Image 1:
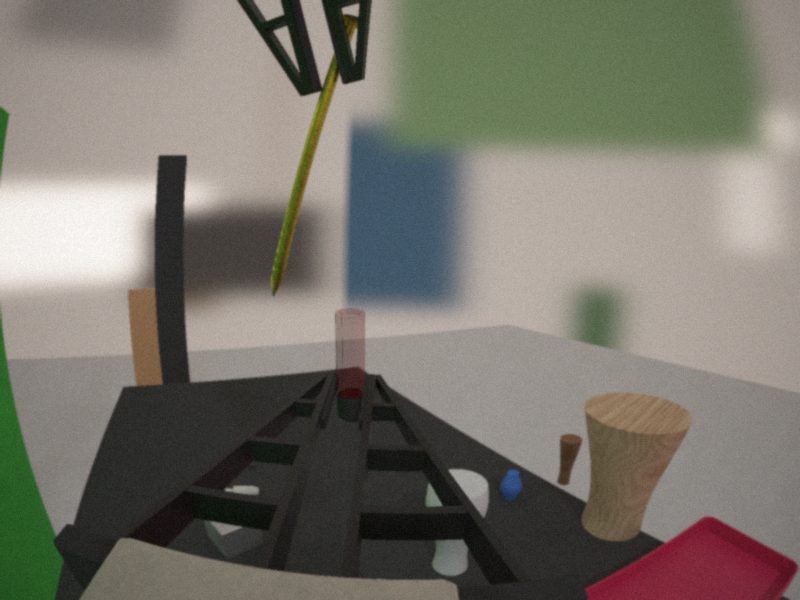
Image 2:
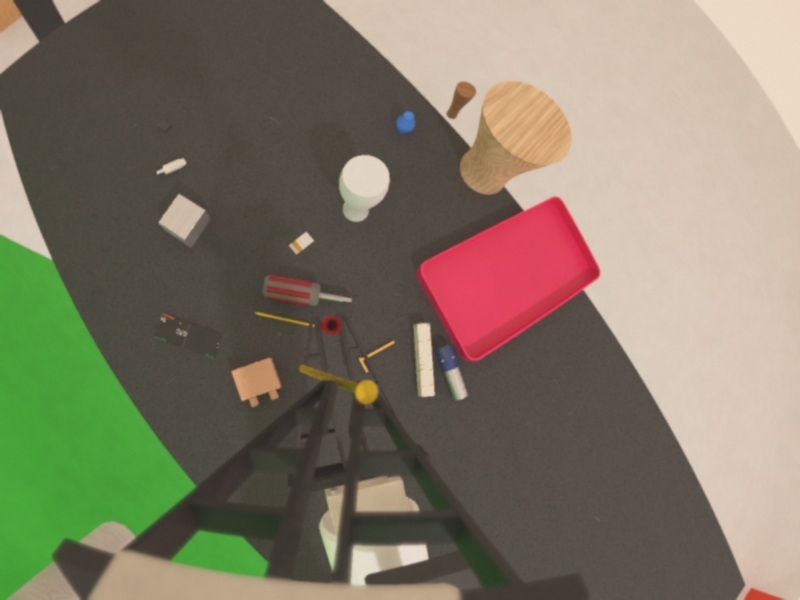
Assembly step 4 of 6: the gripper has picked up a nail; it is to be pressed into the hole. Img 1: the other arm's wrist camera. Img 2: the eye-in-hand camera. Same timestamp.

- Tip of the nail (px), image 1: [273, 296]
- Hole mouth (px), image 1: [350, 311]
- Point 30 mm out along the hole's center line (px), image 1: [351, 218]
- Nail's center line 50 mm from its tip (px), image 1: [318, 121]
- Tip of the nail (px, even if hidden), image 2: [299, 367]
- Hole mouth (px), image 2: [332, 325]
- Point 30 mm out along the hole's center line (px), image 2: [337, 326]
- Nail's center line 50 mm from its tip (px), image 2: [333, 380]
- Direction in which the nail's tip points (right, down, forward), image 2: [-0.48, 0.06, 0.87]
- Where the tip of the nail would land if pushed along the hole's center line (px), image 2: [299, 365]
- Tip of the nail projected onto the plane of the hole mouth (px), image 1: [274, 324]

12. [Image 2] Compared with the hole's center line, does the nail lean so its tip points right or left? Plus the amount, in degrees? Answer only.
Left, 15°

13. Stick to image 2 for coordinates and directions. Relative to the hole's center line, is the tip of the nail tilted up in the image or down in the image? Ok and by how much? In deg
Down, 1°

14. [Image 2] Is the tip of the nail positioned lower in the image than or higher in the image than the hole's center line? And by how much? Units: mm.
Lower, 20.6 mm

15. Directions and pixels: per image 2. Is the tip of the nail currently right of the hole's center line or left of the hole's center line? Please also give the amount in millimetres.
Left, 16.9 mm

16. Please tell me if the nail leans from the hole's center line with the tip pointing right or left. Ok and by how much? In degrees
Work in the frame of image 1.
Left, 14°

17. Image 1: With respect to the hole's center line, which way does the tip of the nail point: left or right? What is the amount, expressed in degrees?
Left, 14°
